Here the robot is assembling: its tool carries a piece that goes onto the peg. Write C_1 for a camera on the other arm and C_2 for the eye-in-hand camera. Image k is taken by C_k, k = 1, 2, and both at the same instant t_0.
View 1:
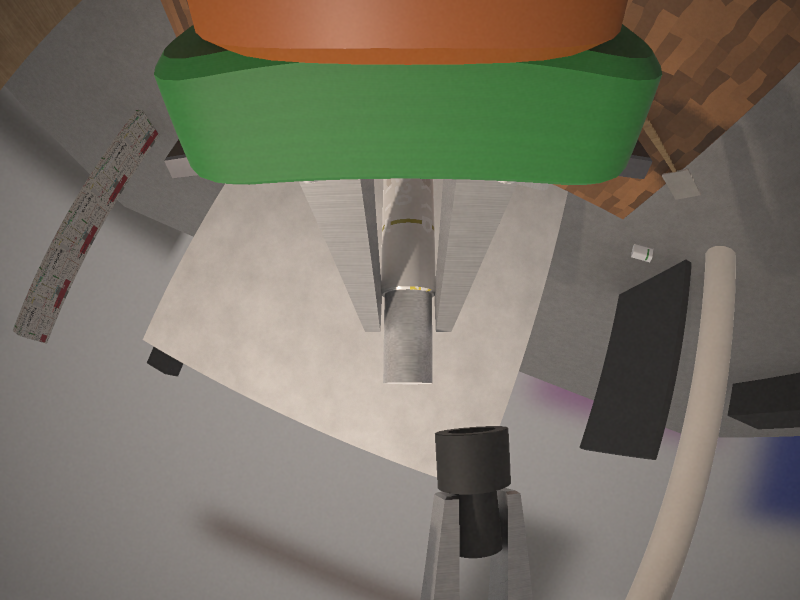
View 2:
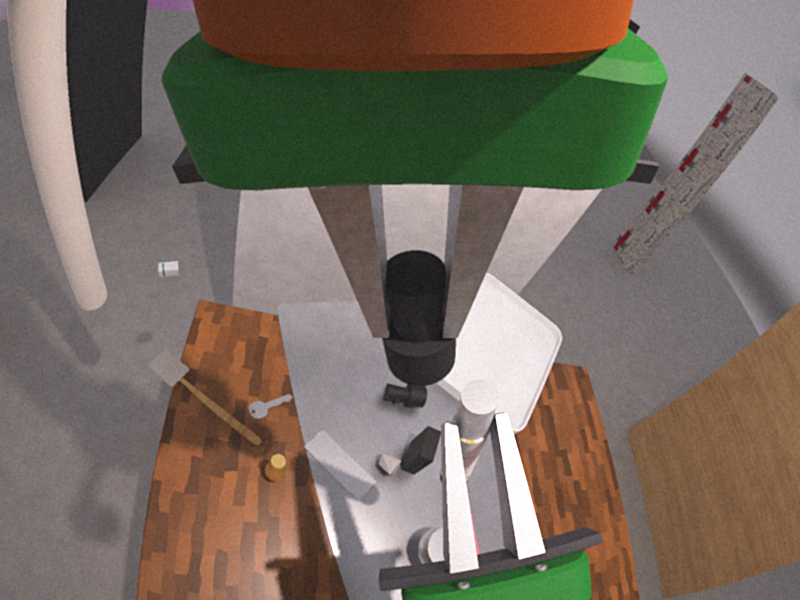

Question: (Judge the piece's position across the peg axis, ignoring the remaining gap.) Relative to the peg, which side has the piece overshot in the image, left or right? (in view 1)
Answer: Right
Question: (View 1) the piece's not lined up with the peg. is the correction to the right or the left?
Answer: to the left
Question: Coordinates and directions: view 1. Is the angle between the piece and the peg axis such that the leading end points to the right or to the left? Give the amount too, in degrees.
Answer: left, 4°
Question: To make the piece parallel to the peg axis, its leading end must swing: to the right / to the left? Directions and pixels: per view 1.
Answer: right
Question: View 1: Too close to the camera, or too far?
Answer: Too far.
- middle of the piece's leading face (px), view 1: (471, 430)
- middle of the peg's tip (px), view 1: (407, 383)
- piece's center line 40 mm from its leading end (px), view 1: (476, 534)
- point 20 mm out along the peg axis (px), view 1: (407, 444)
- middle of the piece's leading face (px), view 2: (421, 356)
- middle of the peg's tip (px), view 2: (480, 396)
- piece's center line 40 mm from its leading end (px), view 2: (414, 285)
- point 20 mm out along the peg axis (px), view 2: (488, 371)
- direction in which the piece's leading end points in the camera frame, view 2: [0.09, 0.65, 0.75]
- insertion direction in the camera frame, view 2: [0.03, 0.65, 0.76]
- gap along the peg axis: 0.0167 m
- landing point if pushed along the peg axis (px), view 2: (420, 377)
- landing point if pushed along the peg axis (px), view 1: (471, 384)
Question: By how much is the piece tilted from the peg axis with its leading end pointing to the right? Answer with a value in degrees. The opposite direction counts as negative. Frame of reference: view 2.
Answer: 4
